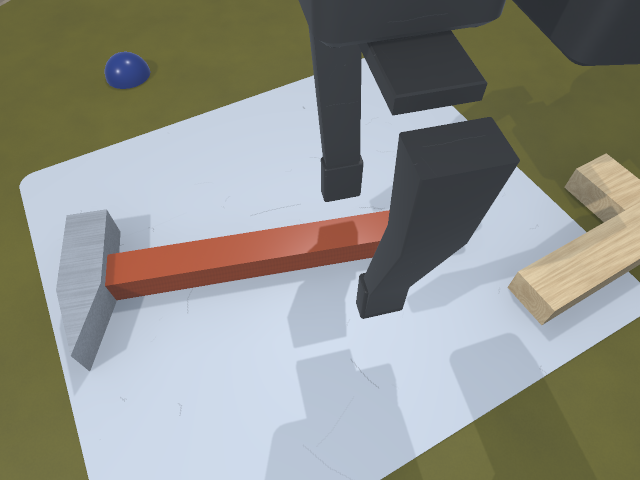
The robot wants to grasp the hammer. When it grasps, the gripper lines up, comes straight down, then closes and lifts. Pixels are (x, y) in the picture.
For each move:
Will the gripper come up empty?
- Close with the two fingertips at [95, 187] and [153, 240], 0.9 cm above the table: Yes
